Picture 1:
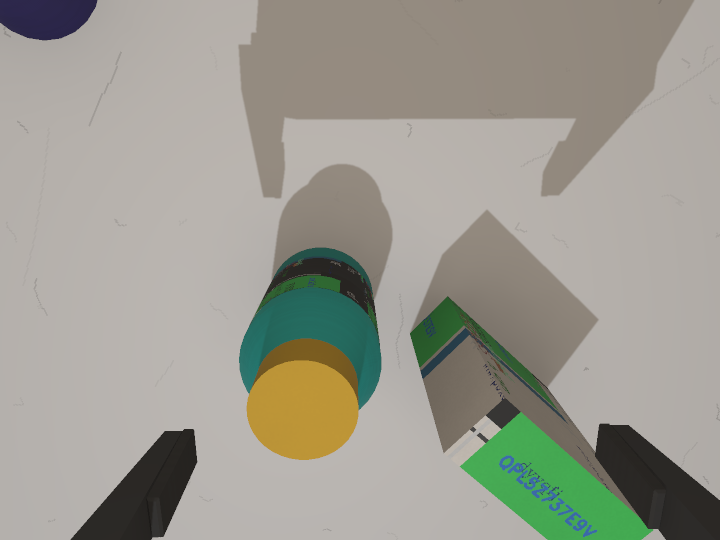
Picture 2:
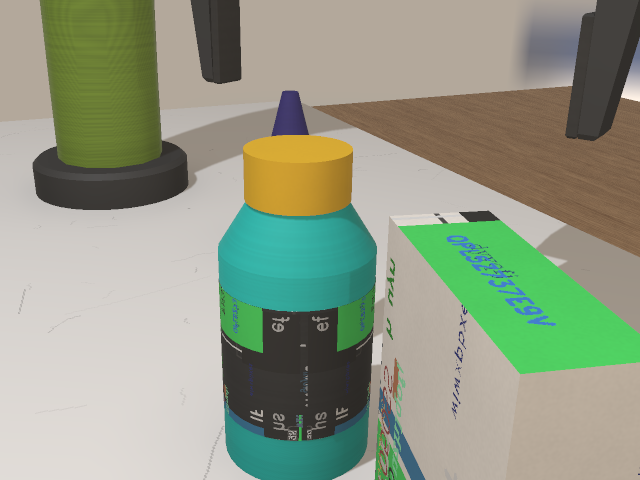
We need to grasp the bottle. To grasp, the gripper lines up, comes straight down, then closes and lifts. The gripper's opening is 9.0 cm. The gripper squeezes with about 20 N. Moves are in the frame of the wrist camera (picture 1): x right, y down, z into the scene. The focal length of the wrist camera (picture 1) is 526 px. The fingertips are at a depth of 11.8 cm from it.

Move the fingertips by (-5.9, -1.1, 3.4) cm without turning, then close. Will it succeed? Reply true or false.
false

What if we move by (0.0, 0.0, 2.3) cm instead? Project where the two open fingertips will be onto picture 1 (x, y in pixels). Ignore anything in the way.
(223, 416) and (557, 411)

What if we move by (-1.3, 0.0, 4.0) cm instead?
(193, 400) and (493, 397)

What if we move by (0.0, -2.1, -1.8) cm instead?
(166, 366) and (639, 361)

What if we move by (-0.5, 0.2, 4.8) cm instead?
(228, 400) and (513, 396)
